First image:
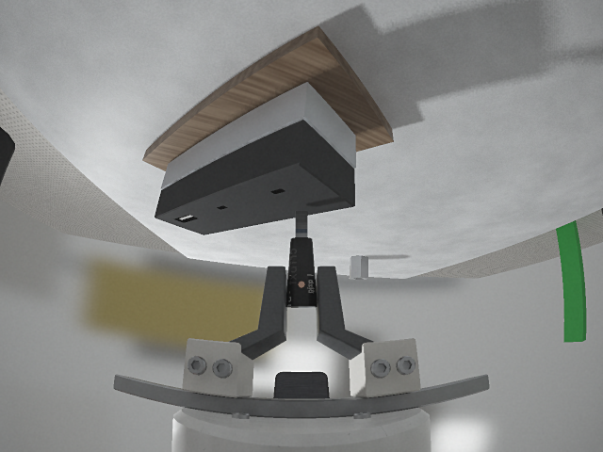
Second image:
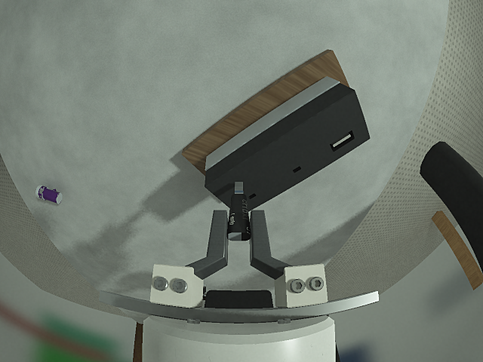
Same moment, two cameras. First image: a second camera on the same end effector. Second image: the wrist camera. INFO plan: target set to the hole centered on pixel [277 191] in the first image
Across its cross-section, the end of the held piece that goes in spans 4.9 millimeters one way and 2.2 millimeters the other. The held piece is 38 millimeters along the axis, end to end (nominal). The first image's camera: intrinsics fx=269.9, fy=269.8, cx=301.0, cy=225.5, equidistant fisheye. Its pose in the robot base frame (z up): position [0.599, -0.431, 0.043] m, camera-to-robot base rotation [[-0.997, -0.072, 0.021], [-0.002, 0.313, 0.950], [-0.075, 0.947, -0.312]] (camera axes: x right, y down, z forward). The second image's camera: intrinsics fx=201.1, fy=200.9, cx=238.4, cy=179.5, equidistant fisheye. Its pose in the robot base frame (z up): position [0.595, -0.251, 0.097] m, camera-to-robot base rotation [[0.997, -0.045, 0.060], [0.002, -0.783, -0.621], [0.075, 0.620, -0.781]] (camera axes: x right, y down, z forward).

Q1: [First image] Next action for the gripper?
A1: Swing the held piece's back end 4° to the left and 3° away from the viewer, pivoting on its tip. Twist it 37° anticlockwise, as seen from its back end. Move the held piece 9.8 mm to the left and 13.0 mm toward the viewer. Then guide it straight in.

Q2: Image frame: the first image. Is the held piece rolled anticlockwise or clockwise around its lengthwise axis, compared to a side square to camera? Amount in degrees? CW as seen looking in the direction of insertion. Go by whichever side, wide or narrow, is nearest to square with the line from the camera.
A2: Unclear from this view: somewhere between 34° clockwise and 6° anticlockwise. I'd look again from closer, or from another side.

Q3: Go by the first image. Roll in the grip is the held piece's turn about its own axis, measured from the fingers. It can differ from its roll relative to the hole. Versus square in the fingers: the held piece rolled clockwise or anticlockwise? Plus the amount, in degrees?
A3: Can't tell exactly from this view: probably between 27° clockwise and 12° anticlockwise. I'd look again from closer, or from another side.
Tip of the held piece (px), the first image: (301, 212)
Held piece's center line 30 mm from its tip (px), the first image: (301, 285)
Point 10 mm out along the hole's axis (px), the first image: (274, 216)
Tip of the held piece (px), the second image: (238, 183)
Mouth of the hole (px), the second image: (251, 196)
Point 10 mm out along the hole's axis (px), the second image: (253, 207)
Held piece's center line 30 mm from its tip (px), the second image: (238, 223)
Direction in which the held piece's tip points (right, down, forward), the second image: [0.00, -0.65, 0.76]
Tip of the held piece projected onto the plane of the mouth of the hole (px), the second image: (238, 180)
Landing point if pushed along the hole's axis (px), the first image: (301, 207)
